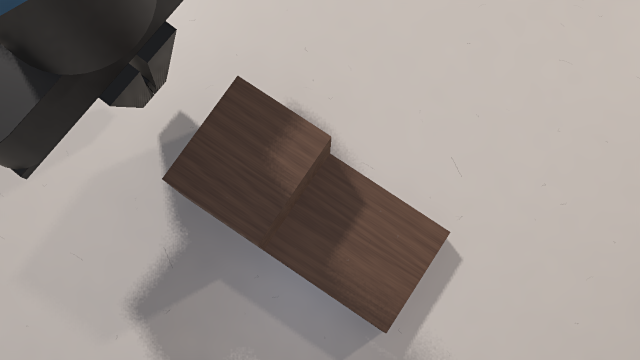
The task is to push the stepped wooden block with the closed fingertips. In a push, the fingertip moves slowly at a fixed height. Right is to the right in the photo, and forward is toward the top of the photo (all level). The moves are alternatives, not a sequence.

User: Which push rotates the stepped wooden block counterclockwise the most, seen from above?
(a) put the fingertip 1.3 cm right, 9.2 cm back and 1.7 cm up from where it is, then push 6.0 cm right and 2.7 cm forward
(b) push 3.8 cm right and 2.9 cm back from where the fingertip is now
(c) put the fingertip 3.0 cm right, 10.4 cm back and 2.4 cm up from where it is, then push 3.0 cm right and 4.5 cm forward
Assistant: (a)
